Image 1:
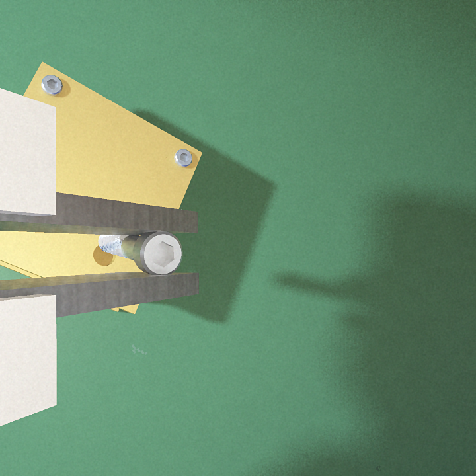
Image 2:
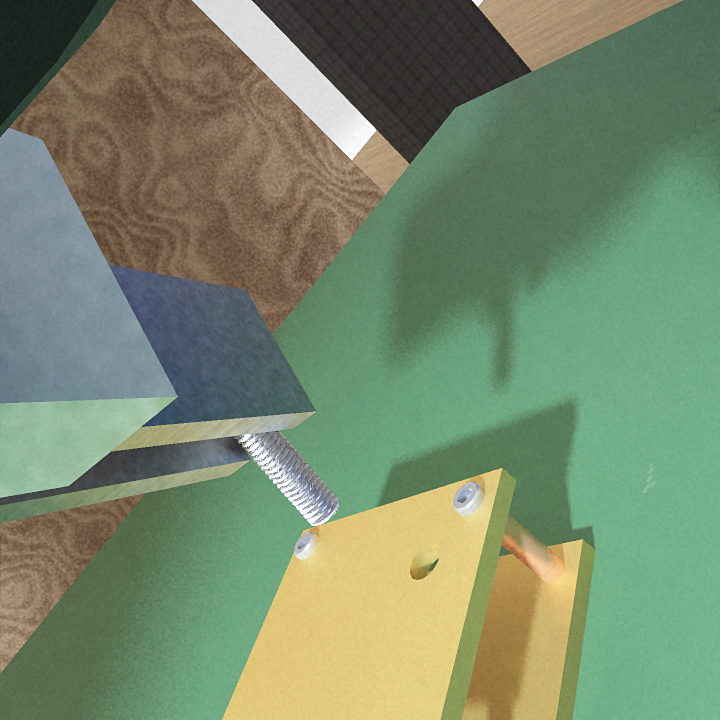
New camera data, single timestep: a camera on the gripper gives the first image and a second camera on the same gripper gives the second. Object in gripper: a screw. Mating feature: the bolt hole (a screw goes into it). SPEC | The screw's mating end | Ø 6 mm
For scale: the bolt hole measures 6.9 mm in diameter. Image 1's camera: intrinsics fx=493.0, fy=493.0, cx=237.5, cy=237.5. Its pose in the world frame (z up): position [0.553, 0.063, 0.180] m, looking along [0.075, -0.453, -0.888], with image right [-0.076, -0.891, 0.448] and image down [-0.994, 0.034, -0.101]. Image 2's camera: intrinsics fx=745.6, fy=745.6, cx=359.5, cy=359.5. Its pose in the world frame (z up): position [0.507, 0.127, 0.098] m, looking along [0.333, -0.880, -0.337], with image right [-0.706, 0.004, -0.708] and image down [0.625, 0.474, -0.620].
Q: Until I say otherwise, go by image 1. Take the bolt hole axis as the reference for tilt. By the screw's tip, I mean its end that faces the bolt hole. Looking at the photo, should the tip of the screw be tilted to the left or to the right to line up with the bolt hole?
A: To the right.

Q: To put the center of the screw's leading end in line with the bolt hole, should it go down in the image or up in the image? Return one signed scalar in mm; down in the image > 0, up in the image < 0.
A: 2.0

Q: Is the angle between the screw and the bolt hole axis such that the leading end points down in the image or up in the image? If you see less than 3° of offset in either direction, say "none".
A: up

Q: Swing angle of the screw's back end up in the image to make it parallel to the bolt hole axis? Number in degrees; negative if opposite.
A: 9.3
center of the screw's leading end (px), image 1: (108,241)
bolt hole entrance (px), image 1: (104,254)
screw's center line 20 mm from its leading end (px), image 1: (134,247)
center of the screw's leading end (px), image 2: (325,512)
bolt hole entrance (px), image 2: (424,561)
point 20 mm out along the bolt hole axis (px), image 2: (340,495)
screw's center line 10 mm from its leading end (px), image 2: (286,468)
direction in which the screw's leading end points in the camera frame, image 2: [0.58, 0.75, 0.32]
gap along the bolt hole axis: 21.0 mm
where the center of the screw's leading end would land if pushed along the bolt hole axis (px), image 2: (416,581)
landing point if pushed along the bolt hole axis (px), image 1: (94,247)
